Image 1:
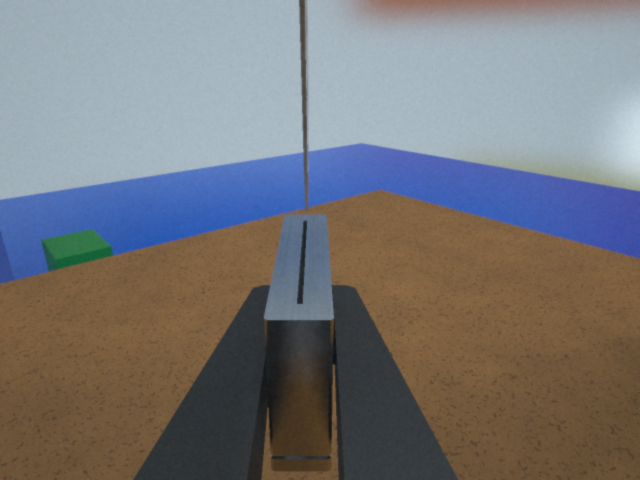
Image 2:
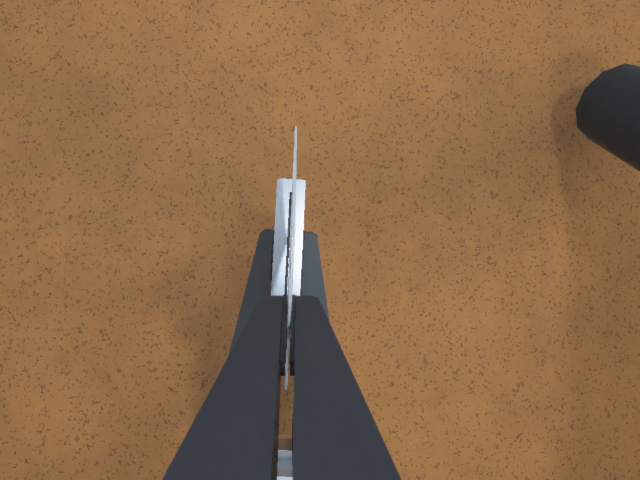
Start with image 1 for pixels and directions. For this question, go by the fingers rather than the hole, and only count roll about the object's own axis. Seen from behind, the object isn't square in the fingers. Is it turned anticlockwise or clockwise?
clockwise
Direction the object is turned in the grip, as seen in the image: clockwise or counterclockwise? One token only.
clockwise
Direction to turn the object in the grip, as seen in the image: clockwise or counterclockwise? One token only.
counterclockwise
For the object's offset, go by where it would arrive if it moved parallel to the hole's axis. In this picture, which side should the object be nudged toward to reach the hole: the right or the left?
It should be nudged toward the left.
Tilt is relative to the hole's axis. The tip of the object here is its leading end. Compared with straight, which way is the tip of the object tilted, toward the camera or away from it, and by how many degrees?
Away from the camera, 35.0°
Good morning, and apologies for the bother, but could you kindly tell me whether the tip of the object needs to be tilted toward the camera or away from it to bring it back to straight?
Toward
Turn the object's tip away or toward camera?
toward
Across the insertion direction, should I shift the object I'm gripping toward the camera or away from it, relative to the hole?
I should shift it toward the camera.
